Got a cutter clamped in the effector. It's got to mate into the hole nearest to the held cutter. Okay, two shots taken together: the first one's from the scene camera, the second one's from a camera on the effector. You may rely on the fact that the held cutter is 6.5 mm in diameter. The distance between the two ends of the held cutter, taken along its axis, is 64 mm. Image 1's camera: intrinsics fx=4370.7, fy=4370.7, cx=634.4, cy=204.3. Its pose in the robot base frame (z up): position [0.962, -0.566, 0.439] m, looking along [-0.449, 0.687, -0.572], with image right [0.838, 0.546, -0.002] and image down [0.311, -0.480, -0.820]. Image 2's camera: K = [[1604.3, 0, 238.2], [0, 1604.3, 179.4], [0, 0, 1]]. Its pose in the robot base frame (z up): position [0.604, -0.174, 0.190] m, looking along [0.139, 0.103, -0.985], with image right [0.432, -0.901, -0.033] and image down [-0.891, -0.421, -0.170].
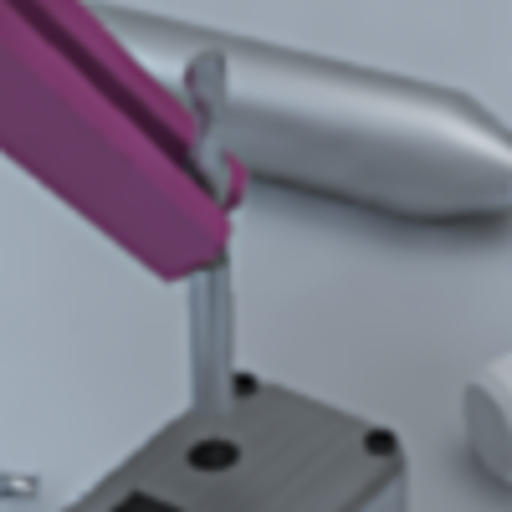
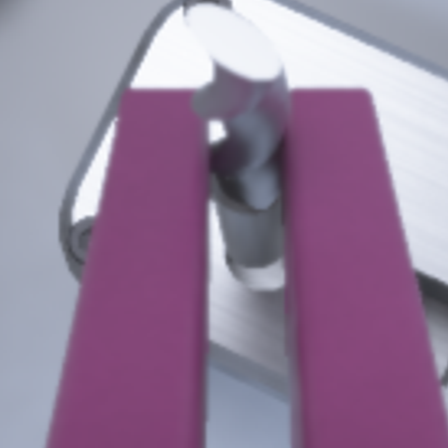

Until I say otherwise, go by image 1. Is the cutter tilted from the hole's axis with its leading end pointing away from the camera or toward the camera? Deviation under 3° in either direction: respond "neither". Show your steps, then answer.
Leading end at (212, 409)
50 mm back along its center line: (206, 136)
If it were straight, that would be at (192, 134)
The difference has a component of 2.5 px toward the camera
At about 3.85 px/mm, that's 2.5 / 3.85 = 0.6 mm
Its rear end leans asin(0.6 / 50) = 1° that way, so its leading end points away from the camera
Final answer: neither

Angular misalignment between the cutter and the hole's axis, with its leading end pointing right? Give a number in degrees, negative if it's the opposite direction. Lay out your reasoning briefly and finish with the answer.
Leading end at (212, 409)
50 mm back along its center line: (206, 136)
If it were straight, that would be at (192, 134)
The difference has a component of 13.7 px right
At about 6.95 px/mm, that's 13.7 / 6.95 = 2.0 mm
Its rear end leans asin(2.0 / 50) = 2° that way, so its leading end points left
Final answer: -2
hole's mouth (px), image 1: (213, 455)
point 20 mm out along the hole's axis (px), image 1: (205, 350)
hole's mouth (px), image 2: (264, 249)
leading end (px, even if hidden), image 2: (256, 236)
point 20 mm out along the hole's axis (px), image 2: (260, 221)
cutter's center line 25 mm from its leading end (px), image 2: (249, 182)
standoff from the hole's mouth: 8.4 mm
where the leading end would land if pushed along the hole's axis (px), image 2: (257, 247)
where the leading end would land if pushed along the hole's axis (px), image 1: (215, 452)

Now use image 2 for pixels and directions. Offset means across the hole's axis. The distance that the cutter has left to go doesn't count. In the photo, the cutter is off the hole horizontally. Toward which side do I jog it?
The right side

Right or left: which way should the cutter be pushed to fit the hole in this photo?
It should be pushed to the right.

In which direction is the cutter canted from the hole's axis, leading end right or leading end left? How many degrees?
0°
